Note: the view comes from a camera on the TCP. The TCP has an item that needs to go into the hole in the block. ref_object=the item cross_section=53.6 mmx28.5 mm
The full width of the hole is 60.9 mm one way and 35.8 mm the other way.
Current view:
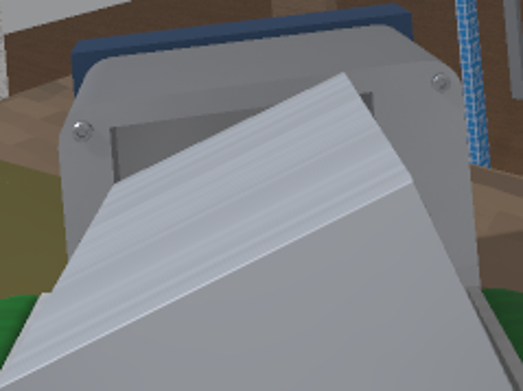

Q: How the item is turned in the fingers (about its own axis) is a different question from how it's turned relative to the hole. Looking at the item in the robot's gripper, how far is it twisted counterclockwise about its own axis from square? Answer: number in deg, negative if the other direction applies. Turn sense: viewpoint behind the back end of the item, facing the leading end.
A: 25
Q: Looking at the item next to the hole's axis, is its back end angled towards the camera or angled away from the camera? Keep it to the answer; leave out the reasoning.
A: Towards
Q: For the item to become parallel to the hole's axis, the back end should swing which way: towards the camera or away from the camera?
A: Away
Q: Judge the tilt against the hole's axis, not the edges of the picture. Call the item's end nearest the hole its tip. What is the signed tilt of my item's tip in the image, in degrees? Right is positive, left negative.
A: 6°
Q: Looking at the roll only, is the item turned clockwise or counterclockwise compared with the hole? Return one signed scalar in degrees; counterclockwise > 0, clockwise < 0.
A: 20
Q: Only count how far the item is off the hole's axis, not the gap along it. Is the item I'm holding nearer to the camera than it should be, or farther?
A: It's nearer than it should be.
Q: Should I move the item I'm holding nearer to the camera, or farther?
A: I should move it farther.
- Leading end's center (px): [258, 191]
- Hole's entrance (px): [251, 187]
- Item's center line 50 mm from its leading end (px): [259, 349]
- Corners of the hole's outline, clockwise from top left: [109, 127], [372, 91], [385, 243], [123, 287]
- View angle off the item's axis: 21 degrees
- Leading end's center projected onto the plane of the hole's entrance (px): [251, 163]
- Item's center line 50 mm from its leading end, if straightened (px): [310, 385]
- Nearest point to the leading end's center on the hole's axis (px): [259, 218]
